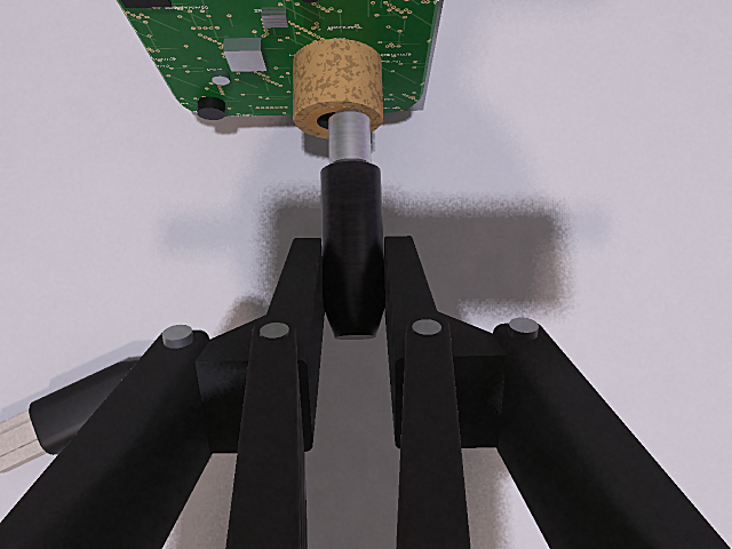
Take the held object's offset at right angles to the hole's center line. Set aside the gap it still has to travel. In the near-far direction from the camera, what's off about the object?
It's too near the camera.

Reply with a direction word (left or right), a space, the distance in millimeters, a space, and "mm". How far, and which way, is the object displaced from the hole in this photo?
right 2.5 mm

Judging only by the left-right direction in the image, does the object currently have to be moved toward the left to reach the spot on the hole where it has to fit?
Yes

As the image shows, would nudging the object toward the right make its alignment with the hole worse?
Yes
